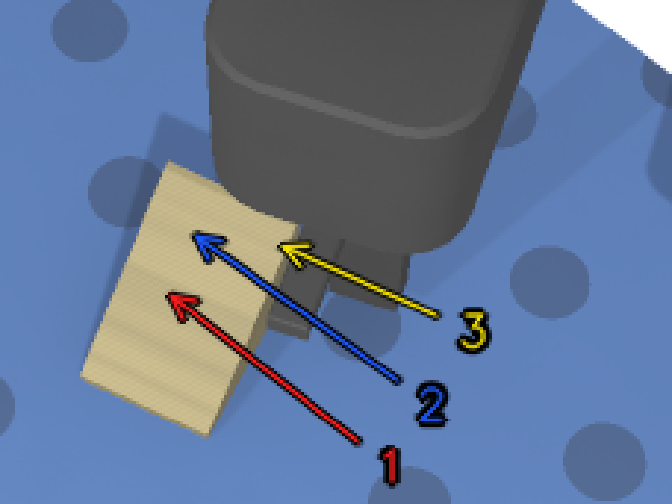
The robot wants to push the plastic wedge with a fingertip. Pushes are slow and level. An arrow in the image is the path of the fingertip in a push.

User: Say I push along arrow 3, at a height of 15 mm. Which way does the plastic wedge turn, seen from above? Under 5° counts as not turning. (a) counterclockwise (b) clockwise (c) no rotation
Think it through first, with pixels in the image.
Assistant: The push goes from [436, 315] to [283, 246].
In the image, it goes mostly left.
The center of mass is at [201, 285]. Projected to the push's height, it's at [201, 277].
The push's line passes above the center of mass.
Pushing left, above the center of mass, turns it counterclockwise.
Answer: a
